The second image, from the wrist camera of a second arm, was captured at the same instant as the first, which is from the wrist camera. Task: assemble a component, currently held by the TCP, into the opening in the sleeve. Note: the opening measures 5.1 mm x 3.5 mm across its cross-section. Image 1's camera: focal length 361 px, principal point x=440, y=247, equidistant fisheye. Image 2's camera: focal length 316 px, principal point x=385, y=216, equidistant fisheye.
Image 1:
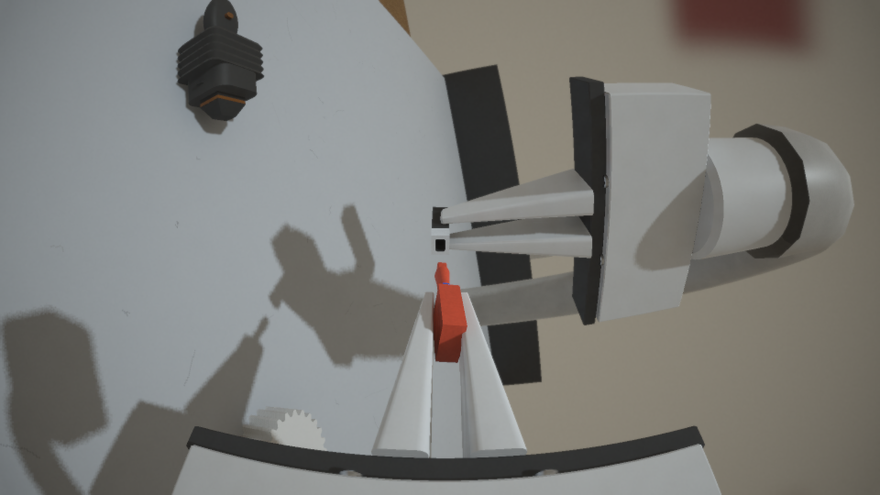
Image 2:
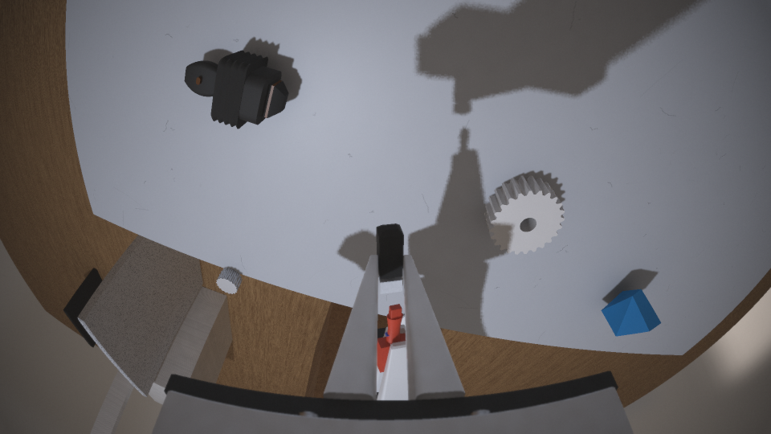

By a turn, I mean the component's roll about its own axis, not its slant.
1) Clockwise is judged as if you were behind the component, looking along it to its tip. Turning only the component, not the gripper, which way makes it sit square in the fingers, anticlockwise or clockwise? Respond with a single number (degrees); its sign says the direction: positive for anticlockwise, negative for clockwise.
8
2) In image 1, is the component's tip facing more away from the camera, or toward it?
away
